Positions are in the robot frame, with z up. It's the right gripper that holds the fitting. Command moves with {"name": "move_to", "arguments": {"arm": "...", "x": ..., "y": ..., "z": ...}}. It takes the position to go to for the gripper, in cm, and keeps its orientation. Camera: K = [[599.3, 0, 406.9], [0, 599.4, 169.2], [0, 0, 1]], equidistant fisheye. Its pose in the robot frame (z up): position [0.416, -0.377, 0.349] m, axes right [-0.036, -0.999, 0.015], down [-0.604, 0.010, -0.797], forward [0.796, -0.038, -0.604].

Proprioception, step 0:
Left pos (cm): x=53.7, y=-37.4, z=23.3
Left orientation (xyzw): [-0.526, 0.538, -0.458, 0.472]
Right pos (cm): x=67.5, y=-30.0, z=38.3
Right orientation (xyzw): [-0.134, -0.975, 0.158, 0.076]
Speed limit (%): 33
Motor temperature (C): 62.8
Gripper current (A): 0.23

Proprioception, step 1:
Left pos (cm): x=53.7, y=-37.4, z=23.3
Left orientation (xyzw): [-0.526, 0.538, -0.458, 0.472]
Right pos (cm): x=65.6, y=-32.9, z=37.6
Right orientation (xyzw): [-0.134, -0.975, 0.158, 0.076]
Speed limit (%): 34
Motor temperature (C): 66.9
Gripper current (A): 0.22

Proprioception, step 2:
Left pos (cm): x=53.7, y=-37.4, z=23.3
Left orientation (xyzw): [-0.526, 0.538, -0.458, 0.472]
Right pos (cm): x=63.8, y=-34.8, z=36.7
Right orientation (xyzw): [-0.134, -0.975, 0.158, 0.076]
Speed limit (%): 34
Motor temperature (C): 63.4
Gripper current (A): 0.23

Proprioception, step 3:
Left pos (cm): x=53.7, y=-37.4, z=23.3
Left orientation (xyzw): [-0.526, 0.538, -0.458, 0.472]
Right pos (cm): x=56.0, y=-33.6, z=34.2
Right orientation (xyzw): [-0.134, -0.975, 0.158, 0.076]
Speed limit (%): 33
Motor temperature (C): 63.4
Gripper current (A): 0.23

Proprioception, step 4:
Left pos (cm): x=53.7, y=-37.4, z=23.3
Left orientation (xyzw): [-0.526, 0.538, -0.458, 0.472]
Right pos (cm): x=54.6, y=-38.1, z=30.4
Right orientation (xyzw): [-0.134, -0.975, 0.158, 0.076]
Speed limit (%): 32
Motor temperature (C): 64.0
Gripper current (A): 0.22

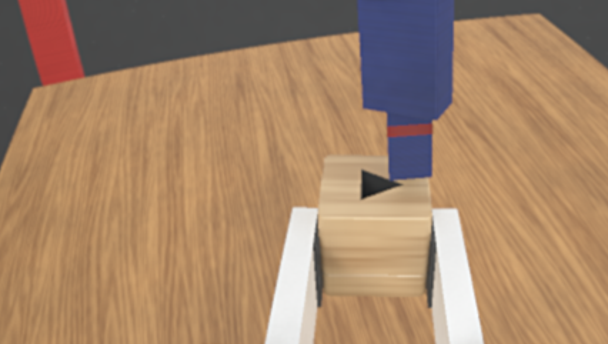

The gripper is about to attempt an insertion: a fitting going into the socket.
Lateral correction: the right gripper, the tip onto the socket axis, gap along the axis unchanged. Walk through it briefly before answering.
Now at x=54.6, y=-38.1, z=30.4
Move by x=-0.2, y=0.9, z=0.0
x: 54.6 - 0.2 = 54.4
y: -38.1 + 0.9 = -37.2
z: 30.4 + 0.0 = 30.4
Answer: {"name": "move_to", "arguments": {"arm": "right", "x": 54.4, "y": -37.2, "z": 30.4}}
